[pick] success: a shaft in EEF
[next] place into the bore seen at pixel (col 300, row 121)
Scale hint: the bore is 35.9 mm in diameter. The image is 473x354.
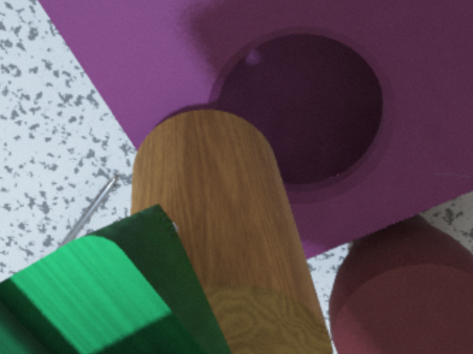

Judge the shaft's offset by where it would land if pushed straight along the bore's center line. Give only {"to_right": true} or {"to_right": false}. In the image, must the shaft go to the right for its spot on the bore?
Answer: {"to_right": true}
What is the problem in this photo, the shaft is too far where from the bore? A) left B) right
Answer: A
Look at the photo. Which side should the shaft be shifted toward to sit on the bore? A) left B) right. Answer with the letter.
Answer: B
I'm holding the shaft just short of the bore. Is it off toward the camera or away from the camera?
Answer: It's off away from the camera.
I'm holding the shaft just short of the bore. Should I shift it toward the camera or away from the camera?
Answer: I should shift it toward the camera.
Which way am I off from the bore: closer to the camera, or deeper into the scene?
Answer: Deeper into the scene.
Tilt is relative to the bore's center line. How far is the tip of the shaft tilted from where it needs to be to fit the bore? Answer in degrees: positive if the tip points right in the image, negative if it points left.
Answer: -7°
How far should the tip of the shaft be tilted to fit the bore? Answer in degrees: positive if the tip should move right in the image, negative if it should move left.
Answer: +7°
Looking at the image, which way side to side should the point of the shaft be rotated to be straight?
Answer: Right
